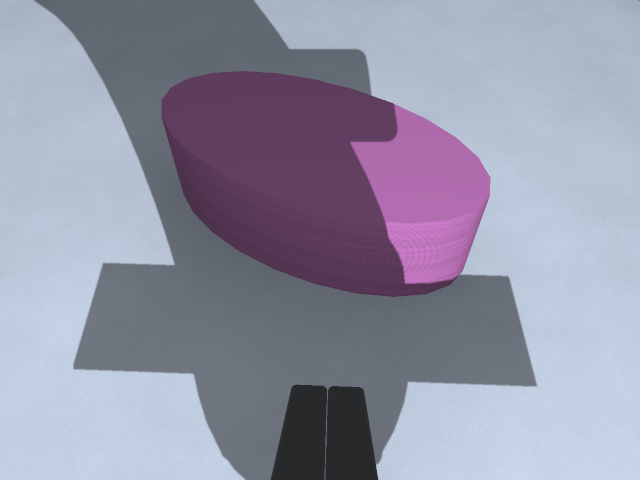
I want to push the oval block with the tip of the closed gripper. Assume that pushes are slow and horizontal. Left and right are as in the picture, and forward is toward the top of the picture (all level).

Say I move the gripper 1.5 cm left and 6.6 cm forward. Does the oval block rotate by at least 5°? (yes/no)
yes

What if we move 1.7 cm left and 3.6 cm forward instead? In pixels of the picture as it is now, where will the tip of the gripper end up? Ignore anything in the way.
(264, 301)
